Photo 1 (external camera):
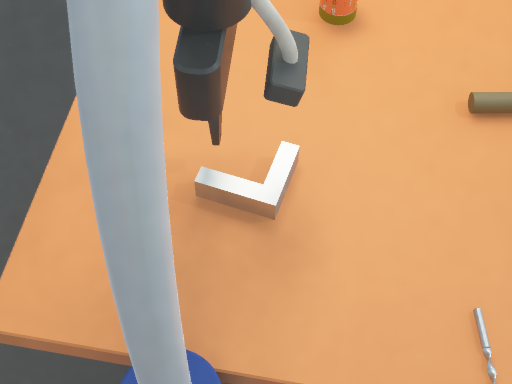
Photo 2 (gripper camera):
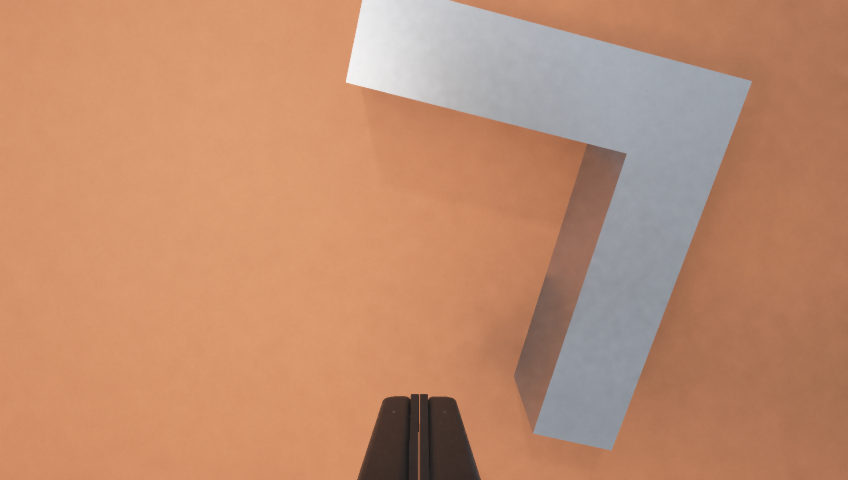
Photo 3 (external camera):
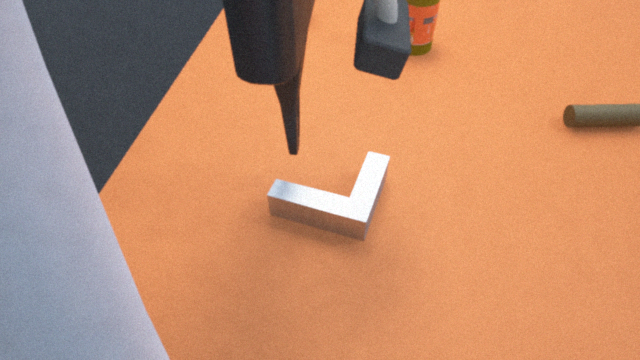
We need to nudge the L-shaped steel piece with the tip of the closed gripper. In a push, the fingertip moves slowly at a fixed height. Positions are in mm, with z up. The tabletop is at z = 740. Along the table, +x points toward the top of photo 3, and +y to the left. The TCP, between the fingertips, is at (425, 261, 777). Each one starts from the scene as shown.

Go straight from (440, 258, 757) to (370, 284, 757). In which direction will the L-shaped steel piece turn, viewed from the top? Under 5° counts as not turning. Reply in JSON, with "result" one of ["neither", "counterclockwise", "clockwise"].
{"result": "counterclockwise"}

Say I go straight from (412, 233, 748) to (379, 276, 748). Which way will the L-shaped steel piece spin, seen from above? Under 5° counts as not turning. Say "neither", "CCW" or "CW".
CCW

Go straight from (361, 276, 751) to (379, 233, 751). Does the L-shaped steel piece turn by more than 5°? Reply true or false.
true

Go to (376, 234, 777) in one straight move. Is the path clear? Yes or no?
Yes

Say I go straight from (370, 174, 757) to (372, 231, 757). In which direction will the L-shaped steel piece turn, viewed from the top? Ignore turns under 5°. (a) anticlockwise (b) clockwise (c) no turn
b

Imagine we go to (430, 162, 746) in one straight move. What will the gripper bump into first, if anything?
The L-shaped steel piece

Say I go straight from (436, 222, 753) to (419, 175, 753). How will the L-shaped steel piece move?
It slides, and turns clockwise by about 25° (seen from above).

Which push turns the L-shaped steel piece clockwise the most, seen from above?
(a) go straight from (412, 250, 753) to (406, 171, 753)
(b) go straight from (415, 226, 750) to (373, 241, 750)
(a)

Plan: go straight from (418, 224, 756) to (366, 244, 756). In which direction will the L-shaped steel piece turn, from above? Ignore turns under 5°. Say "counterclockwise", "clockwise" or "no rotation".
counterclockwise
